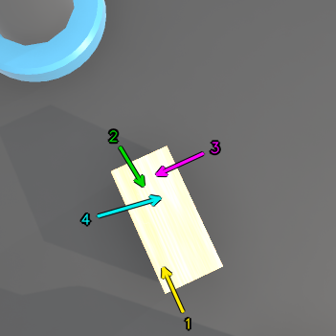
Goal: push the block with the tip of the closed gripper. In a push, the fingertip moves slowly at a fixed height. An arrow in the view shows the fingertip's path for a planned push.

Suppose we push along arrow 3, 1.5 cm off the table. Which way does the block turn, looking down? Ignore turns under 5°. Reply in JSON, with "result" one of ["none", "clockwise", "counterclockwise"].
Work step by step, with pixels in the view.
The push goes from (202, 153) to (157, 174).
In the view, it goes mostly left.
The center of mass is at (165, 218).
The push's line passes above the center of mass.
Pushing left, above the center of mass, turns it counterclockwise.
Answer: {"result": "counterclockwise"}
